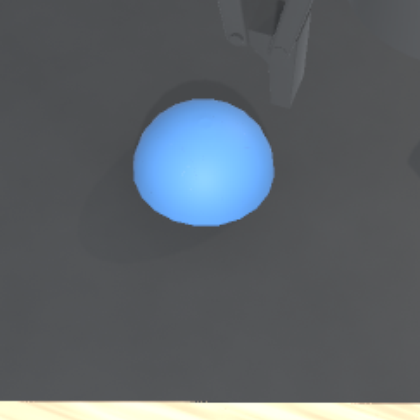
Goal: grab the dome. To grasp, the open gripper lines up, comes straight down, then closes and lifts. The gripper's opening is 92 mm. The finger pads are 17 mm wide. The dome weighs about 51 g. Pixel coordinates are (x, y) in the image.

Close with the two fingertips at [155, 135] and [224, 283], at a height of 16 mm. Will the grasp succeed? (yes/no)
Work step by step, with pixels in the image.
Way in: a finger hits the dome at [171, 114].
Answer: no
